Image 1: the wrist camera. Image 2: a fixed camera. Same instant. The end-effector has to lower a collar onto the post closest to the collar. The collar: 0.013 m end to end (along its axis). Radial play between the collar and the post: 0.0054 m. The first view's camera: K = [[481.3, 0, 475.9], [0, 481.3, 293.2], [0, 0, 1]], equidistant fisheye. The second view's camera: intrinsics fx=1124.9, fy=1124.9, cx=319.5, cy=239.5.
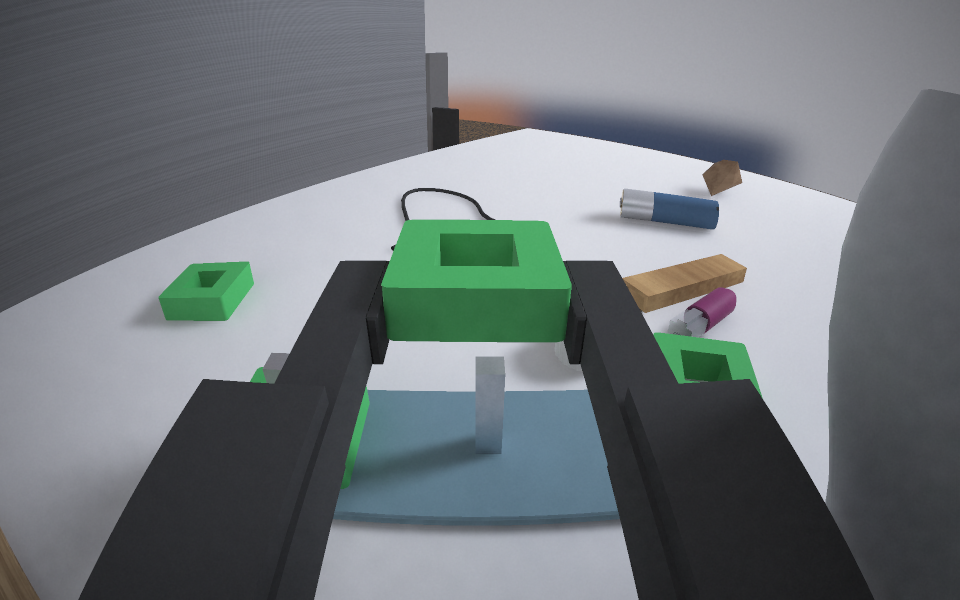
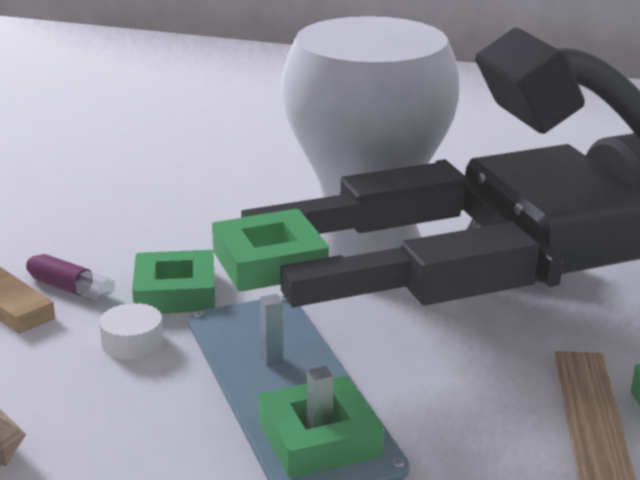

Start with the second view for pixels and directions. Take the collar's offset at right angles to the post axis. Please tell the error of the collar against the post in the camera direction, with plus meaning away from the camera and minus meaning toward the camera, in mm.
-4 mm

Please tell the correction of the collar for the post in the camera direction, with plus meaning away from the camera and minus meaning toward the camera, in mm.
+4 mm
